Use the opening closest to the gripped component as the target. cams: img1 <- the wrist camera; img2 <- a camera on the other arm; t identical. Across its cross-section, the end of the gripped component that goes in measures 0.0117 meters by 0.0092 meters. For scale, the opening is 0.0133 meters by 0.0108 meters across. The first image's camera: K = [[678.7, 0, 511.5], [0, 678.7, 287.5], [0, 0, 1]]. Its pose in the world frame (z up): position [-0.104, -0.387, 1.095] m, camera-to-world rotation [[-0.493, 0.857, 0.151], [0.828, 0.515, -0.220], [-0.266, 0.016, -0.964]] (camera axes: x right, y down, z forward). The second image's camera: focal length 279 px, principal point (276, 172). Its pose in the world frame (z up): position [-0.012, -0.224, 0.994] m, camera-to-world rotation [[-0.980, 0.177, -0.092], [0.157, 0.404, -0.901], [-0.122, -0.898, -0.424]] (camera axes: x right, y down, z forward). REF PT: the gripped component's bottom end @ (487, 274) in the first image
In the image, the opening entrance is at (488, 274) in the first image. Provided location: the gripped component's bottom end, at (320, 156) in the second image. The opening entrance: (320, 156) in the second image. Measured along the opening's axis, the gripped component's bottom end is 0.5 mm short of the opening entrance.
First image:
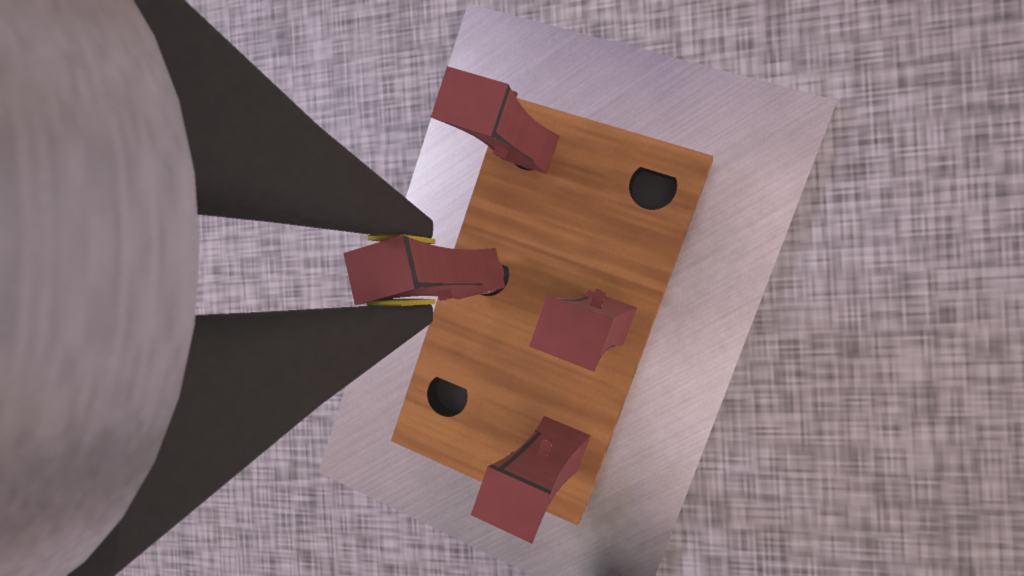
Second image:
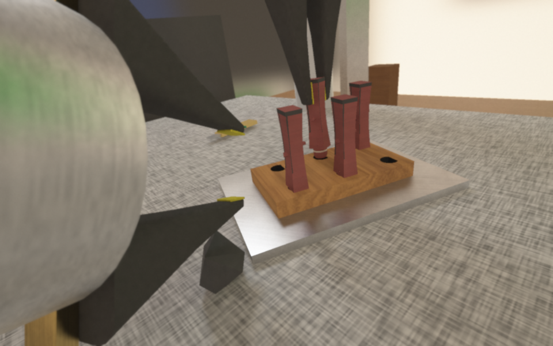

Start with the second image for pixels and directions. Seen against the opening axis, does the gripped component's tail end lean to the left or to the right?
Left
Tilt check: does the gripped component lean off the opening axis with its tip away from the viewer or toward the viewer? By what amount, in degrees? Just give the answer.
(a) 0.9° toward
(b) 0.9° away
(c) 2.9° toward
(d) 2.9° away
c
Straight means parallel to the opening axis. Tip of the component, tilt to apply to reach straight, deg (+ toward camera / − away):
-2.9°
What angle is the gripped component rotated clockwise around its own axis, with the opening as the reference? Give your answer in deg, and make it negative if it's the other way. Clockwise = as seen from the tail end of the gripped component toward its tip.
-33.7
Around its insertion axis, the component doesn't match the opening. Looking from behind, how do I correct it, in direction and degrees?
Clockwise by 33.7°
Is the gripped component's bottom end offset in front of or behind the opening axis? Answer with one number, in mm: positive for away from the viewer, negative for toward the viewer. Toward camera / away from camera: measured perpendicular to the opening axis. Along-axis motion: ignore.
0
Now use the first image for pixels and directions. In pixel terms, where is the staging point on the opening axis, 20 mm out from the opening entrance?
(465, 273)
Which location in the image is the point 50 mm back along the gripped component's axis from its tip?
(409, 271)
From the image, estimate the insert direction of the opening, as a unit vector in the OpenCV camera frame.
[0.27, -0.02, 0.96]
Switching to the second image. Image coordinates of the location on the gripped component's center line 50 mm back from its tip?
(314, 97)
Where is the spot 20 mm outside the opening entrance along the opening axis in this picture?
(319, 134)
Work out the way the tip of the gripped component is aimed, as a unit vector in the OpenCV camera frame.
[0.16, 0.92, 0.37]
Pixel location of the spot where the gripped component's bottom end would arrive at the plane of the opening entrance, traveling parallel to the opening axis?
(320, 156)
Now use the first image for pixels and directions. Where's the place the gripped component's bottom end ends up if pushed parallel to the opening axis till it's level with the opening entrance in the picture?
(488, 274)
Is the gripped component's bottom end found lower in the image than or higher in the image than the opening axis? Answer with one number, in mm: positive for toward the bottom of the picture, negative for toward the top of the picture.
0
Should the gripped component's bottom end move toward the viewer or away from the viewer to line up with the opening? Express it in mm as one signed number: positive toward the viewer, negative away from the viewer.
0
